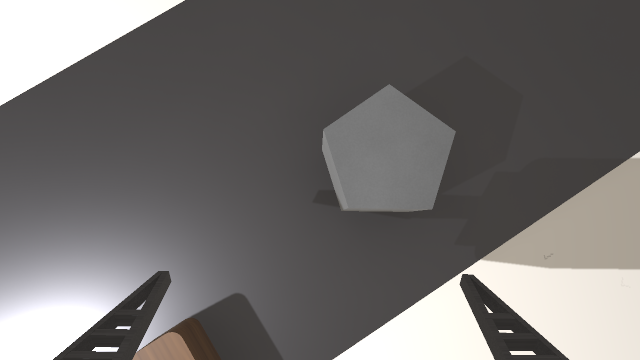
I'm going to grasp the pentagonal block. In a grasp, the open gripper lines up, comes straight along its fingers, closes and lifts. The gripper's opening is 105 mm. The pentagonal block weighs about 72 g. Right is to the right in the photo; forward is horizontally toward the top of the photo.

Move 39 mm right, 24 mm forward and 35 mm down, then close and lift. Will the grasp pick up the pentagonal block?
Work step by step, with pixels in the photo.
Open fingertips: [286, 210] and [510, 213]
Their height above the table: 17 mm
Way in: clear.
The fingers overlap it by 2 mm from their tips.
They only catch its edge, so the first finger pushes it aside.
Answer: No.
